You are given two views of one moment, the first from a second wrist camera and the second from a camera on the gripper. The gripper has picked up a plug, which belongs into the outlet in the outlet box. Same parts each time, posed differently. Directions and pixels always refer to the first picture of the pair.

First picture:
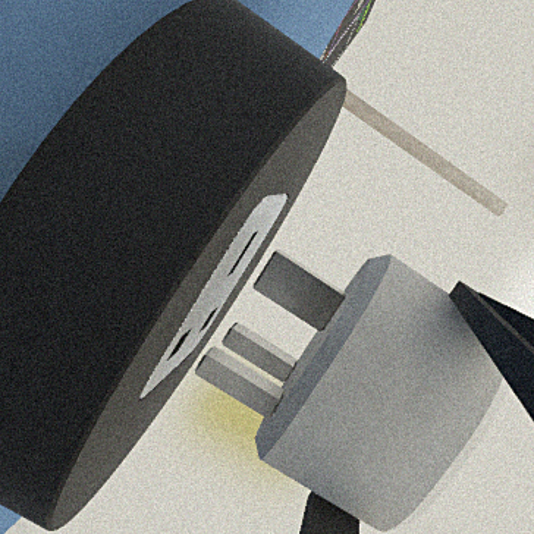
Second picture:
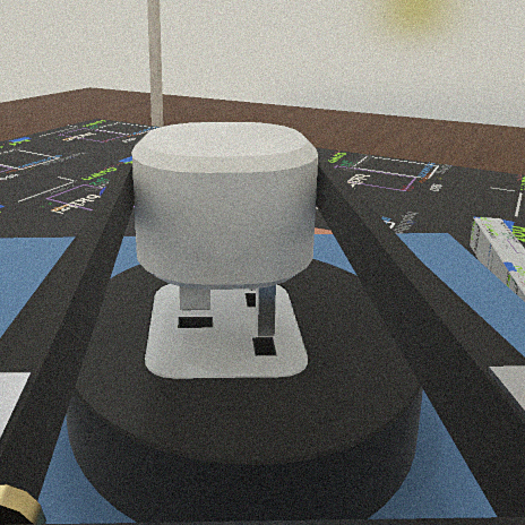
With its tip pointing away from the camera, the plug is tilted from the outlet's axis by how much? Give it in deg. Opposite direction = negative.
0.0
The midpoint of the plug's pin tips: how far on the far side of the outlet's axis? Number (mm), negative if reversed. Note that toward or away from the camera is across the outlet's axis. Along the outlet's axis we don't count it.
0
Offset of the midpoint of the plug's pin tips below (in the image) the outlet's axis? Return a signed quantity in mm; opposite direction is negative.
0
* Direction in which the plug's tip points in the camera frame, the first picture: [-0.83, -0.54, -0.15]
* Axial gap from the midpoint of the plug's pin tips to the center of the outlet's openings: 4 mm

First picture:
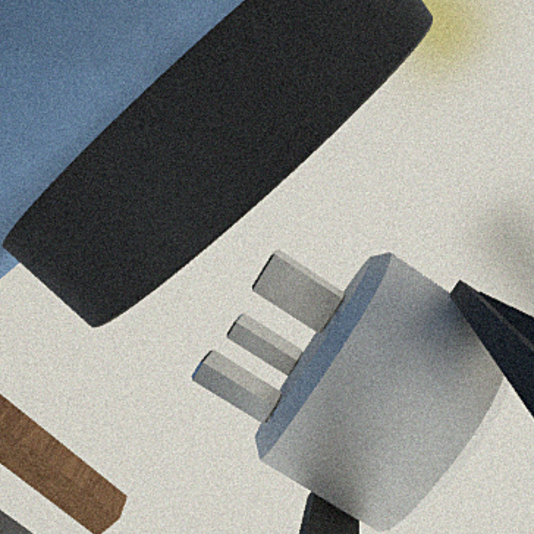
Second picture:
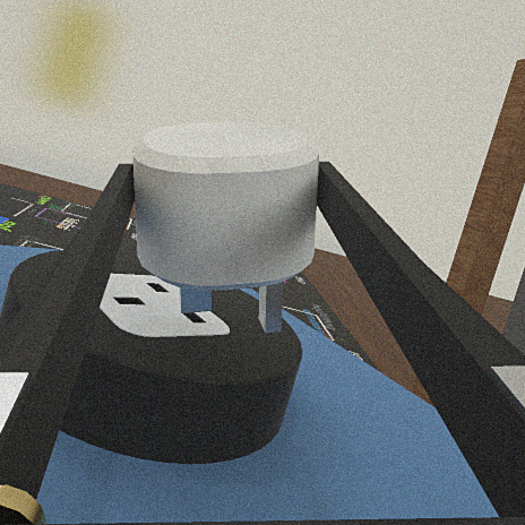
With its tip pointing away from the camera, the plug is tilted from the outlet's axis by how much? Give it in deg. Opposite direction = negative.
13.1
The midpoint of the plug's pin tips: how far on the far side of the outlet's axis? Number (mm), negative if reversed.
-23
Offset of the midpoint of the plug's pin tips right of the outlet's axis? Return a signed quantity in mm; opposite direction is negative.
-22
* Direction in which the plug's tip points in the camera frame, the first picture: [-0.83, -0.54, -0.15]
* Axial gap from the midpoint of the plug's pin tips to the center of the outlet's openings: 13 mm

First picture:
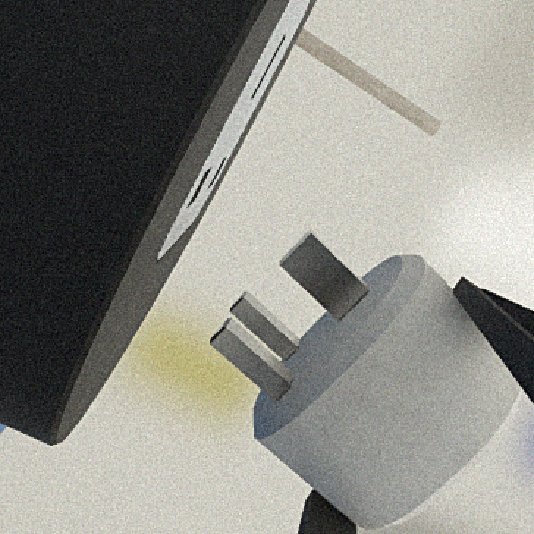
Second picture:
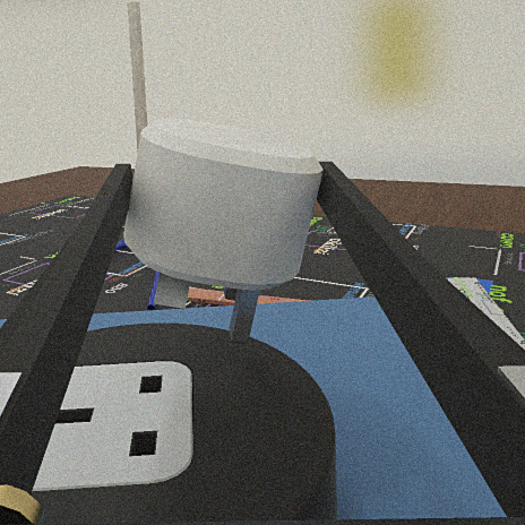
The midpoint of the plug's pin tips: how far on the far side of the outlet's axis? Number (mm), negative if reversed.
23
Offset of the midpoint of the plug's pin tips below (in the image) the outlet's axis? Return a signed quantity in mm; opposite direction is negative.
19
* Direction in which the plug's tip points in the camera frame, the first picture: [-0.70, -0.66, -0.26]
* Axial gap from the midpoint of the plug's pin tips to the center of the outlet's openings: 15 mm

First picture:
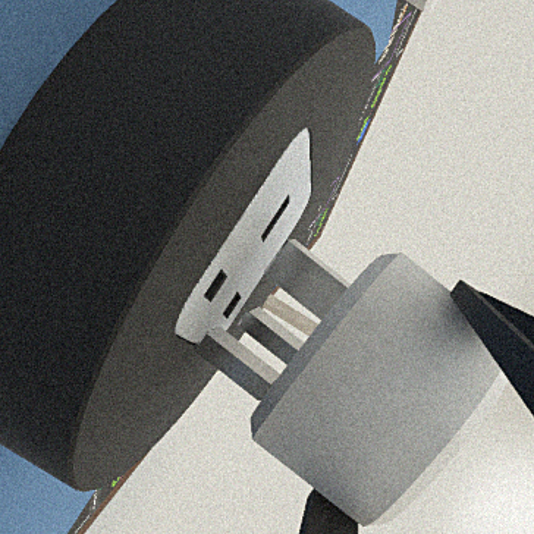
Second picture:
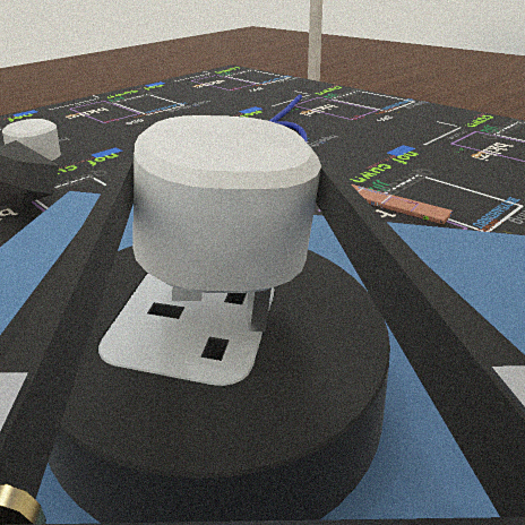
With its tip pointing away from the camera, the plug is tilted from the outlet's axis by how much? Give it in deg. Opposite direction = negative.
0.6
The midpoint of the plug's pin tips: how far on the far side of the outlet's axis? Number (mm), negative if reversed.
5
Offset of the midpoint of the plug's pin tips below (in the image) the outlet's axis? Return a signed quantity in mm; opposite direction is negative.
5
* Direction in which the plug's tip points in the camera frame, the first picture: [-0.78, -0.62, -0.04]
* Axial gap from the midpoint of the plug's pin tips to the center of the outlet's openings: 3 mm

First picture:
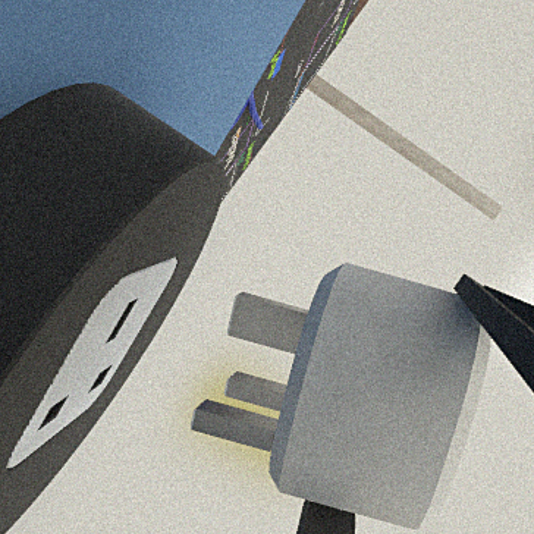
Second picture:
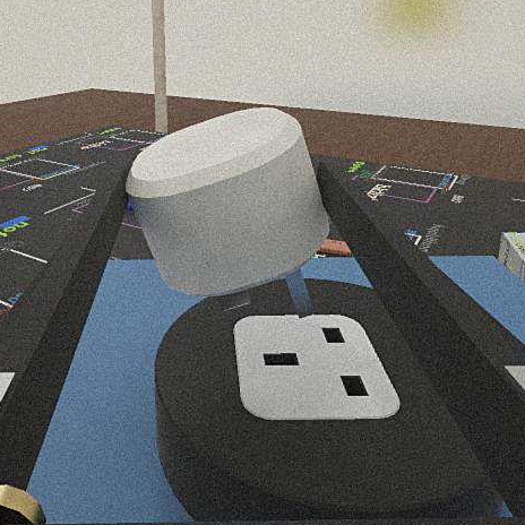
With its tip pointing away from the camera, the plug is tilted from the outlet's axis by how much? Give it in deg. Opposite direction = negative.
10.4
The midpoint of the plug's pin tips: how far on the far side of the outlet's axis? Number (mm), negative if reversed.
-3
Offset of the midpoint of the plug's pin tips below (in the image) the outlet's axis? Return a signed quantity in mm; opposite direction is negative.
-12
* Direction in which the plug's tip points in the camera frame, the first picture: [-0.96, -0.27, -0.01]
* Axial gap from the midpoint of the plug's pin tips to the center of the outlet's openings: 19 mm

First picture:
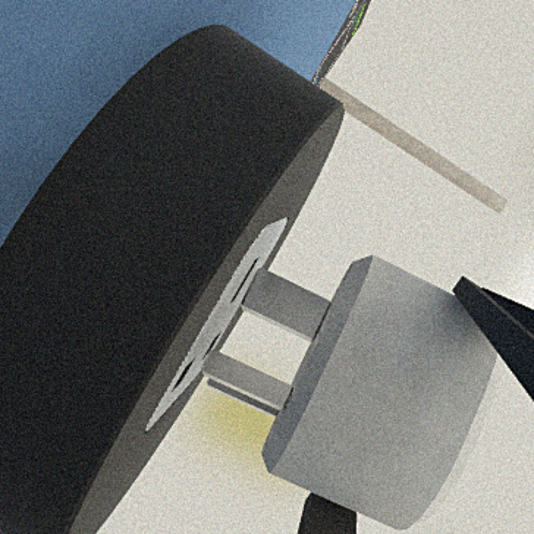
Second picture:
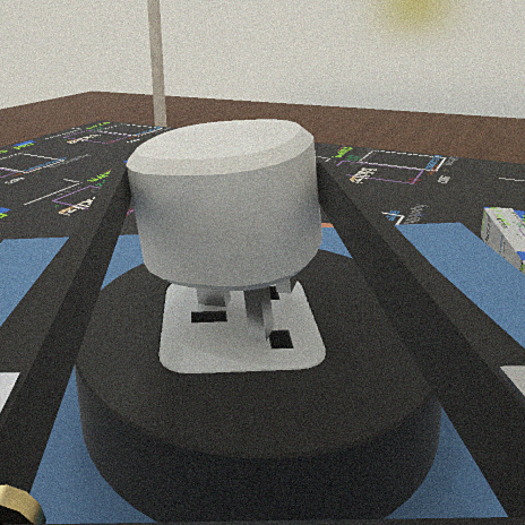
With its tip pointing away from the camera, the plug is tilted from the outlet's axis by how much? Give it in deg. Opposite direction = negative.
1.3
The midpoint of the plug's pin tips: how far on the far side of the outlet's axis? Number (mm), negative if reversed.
2
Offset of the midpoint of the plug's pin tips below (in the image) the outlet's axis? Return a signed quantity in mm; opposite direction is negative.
1
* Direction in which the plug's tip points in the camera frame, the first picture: [-0.90, -0.43, -0.13]
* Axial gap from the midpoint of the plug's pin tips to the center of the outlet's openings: 2 mm
